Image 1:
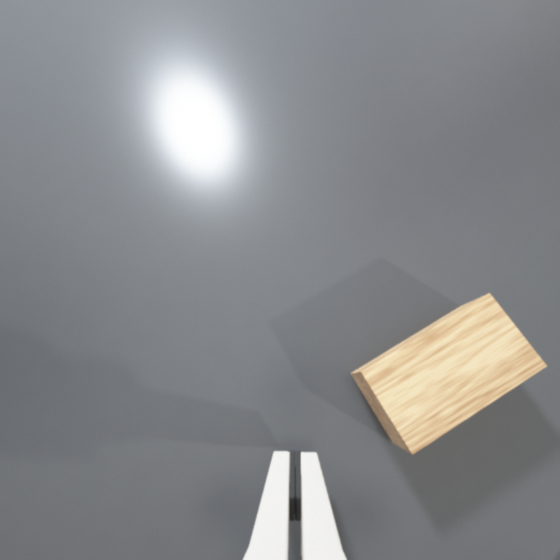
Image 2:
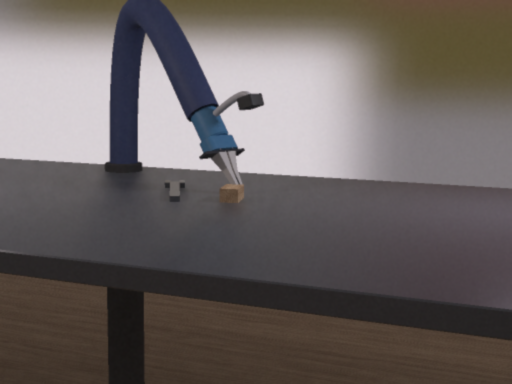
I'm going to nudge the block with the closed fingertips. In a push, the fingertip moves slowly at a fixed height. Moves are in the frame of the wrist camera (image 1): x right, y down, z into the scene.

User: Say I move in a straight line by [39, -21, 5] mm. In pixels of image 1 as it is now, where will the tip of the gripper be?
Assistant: [389, 402]

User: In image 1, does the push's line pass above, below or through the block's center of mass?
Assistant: Through it

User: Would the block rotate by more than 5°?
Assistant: No

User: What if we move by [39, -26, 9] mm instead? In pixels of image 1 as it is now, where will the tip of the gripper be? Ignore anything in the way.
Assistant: [385, 387]
